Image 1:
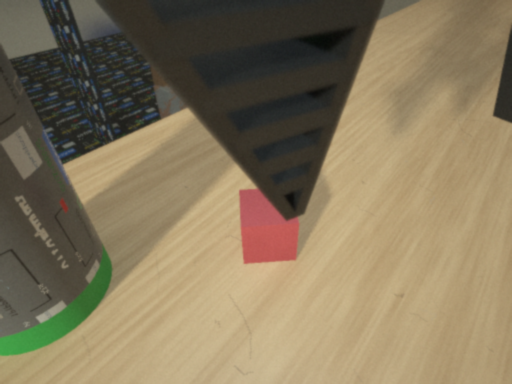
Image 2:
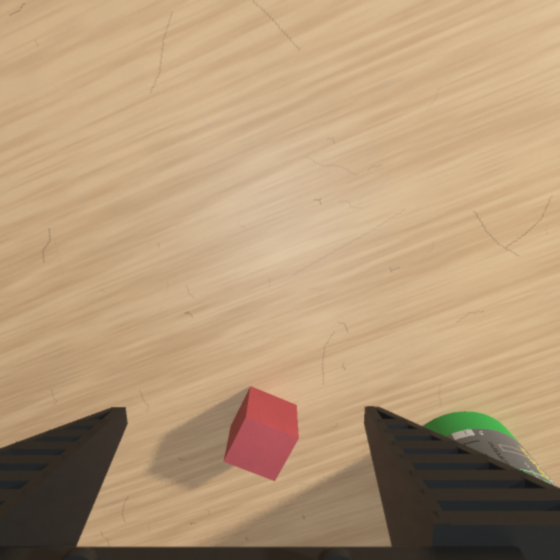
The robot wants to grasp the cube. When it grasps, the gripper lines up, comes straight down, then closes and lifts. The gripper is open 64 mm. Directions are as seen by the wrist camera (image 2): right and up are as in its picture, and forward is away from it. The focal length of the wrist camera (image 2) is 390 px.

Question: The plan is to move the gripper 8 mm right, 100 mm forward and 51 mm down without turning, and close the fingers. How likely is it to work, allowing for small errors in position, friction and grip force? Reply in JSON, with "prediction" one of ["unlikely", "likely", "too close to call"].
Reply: {"prediction": "too close to call"}

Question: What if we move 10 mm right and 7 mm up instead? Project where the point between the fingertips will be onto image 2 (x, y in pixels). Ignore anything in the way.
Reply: (283, 389)

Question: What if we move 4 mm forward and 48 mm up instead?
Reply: (246, 240)

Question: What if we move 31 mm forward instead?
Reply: (253, 384)

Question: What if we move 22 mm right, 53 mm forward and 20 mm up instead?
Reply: (311, 320)
